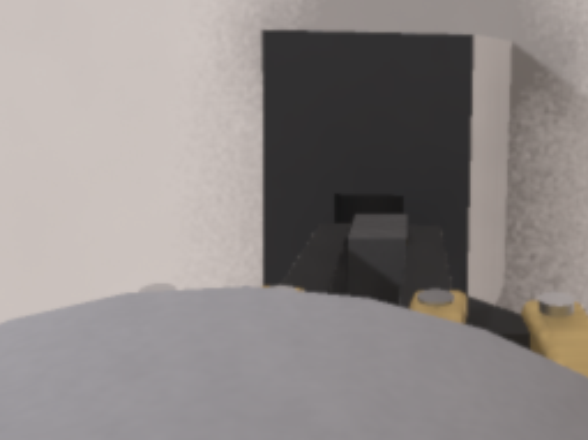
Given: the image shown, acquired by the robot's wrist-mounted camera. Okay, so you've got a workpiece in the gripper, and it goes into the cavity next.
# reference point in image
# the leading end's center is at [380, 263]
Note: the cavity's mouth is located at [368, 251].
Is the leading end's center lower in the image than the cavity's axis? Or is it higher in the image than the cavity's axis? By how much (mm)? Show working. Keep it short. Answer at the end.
Leading end at [380, 263], cavity at [368, 251]
Gap along the axis ≈ 12.3 mm
Pushed straight in, it lands at [385, 249]
Its miss has a component of 1.7 px toward the top of the picture
Scale that way ≈ 5.18 px/mm
Offset = 1.7 / 5.18 = 0.3 mm
Answer: higher, 0.3 mm
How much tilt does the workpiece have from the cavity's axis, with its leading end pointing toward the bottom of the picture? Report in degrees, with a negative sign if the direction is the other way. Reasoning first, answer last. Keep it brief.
Leading end at [380, 263]
20 mm back along its center line: [376, 291]
If it were straight, that would be at [371, 291]
The difference has a component of 0.2 px toward the bottom of the picture
At about 6.25 px/mm, that's 0.2 / 6.25 = 0.0 mm
Its rear end leans asin(0.0 / 20) = 0° that way
Answer: 0
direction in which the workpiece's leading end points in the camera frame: [-0.05, -0.14, 0.99]
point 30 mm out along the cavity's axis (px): [352, 290]
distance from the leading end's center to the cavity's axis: 3.2 mm
